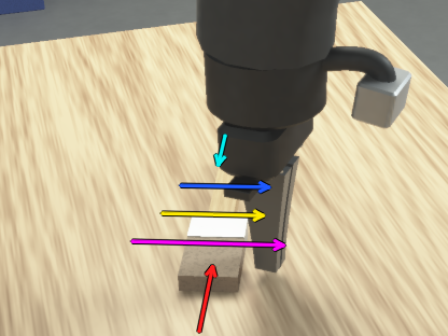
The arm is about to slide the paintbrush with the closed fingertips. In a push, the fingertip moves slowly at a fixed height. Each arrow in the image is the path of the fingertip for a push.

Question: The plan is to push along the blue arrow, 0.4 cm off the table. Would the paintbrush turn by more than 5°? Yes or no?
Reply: Yes

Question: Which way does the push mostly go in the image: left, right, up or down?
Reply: right

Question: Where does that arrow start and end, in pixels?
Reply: From (181, 185) to (268, 187)
